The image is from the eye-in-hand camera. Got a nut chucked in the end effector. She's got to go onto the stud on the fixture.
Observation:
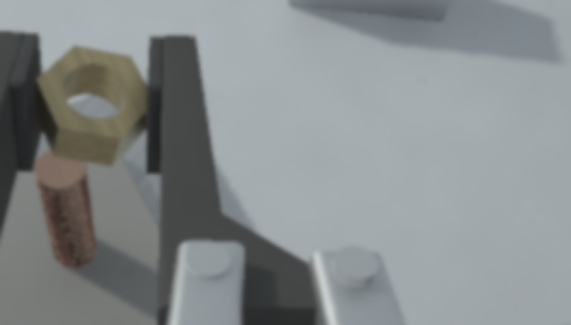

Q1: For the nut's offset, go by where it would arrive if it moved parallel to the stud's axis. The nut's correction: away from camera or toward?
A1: Away from the camera.
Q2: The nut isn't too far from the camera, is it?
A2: No, it isn't.
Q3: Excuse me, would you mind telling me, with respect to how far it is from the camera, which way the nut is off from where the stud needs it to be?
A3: Too near the camera
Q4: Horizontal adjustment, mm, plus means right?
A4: -6.1 mm
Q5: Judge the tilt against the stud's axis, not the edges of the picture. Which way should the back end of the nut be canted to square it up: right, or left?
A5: It should be canted left.
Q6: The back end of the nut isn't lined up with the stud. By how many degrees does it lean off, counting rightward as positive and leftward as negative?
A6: +11°
